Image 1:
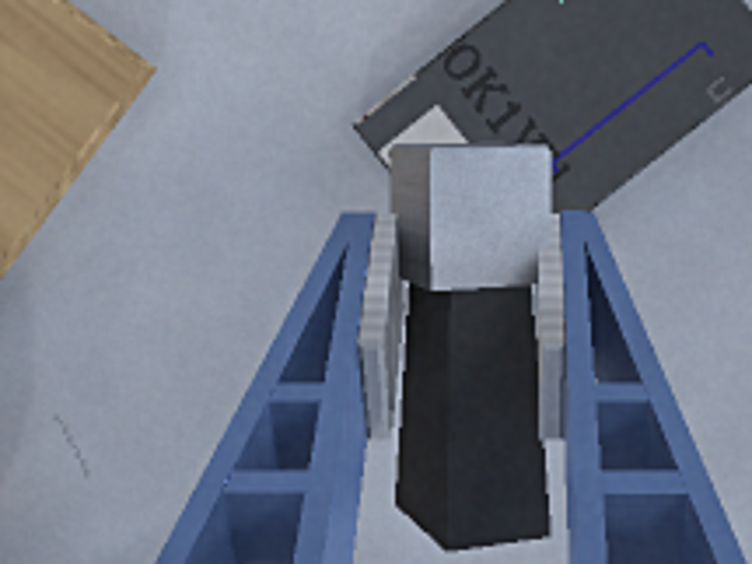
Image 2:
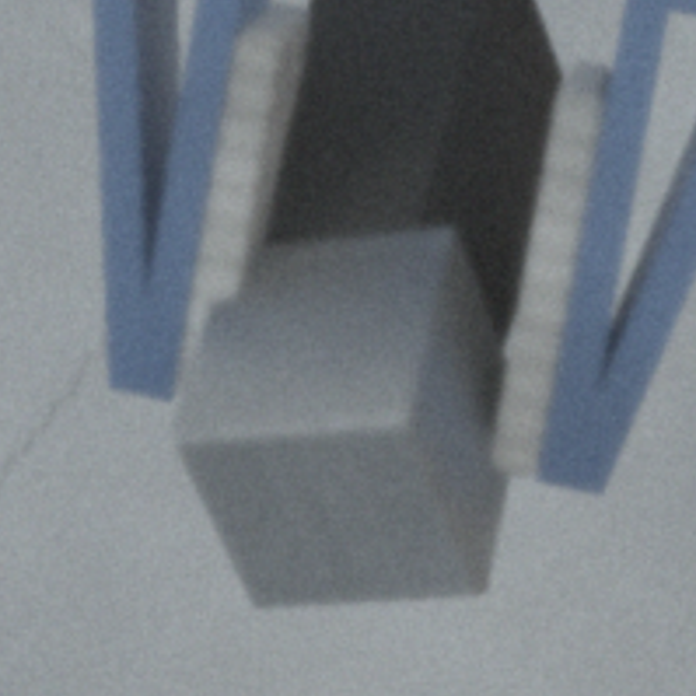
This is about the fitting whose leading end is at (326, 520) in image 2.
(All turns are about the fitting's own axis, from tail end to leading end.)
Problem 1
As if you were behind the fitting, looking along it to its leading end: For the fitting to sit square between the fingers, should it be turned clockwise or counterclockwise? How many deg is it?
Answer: counterclockwise, 23.6°

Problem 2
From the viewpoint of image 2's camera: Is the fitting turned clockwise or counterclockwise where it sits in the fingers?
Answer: counterclockwise

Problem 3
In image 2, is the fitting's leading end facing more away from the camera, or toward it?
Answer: toward

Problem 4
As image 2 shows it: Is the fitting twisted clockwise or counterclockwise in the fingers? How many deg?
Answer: counterclockwise, 23.6°
